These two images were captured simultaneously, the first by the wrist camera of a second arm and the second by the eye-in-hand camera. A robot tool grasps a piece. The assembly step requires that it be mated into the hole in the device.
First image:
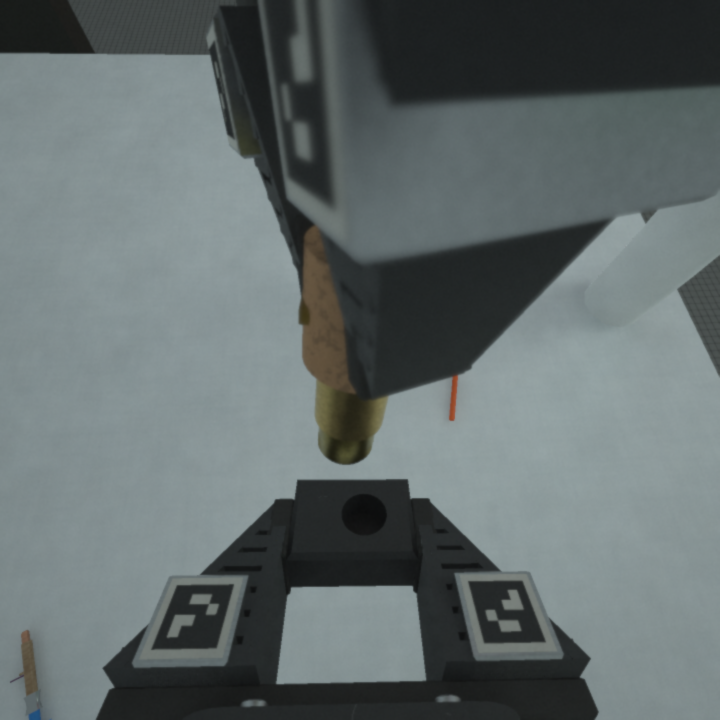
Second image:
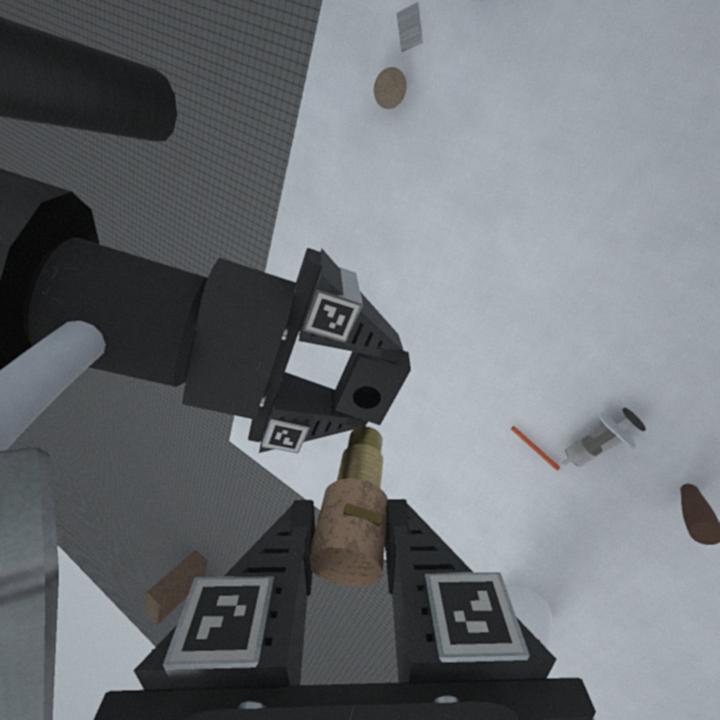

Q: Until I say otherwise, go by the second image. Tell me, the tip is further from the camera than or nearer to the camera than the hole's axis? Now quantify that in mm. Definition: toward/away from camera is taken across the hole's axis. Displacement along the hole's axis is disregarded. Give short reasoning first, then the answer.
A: The second image: tip at (366, 437), hole at (366, 397)
The first image: tip at (345, 442), hole at (364, 513)
Let g be the gap along the axis, d the offset away from the second image's camera, and s the offset to the right in the second image
s ≈ 0.4 mm
In the second image it looks 14.2 mm out along the axis: 0.61 g + 0.8 d = 14.2
In the first image it looks -4.8 mm across the axis (right is positive): 0.92 d - 0.39 s = -4.8
Solving: g = 29.9 mm, d = -5.0 mm
Answer: 5.0 mm nearer
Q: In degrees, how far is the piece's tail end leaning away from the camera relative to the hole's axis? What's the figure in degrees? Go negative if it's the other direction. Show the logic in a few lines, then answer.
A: If it were straight, the piece would be seen about 43° from end-on
It's seen about 47° from end-on
Its tail end leans 47 - 43 = 4° further from the camera, so its tip points nearer to the camera
Answer: 4
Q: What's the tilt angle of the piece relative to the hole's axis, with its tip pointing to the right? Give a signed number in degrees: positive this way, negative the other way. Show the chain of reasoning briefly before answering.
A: Tip at (366, 437)
30 mm back along its center line: (353, 512)
If it were straight, that would be at (363, 509)
The difference has a component of 9.2 px to the left
At about 3.41 px/mm, that's 9.2 / 3.41 = 2.7 mm
Its tail end leans asin(2.7 / 30) = 5° that way, so its tip points to the right
Answer: 5
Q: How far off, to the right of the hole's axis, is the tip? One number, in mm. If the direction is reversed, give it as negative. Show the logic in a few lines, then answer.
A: Tip at (366, 437), hole at (366, 397)
Gap along the axis ≈ 30.0 mm
Pushed straight in, it lands at (368, 388)
Its miss has a component of 1.0 px to the right
Scale that way ≈ 2.34 px/mm
Offset = 1.0 / 2.34 = 0.4 mm
Answer: 0.4
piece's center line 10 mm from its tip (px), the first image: (349, 412)
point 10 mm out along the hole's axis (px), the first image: (364, 491)
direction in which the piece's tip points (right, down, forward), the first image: [-0.12, 0.76, 0.64]
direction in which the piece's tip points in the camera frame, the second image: [0.12, -0.58, 0.81]
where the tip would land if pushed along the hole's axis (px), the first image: (346, 518)
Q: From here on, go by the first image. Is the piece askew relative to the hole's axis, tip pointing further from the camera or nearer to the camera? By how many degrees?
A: 3° further
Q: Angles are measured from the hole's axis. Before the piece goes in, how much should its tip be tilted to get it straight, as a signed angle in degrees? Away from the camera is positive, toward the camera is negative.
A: -3°
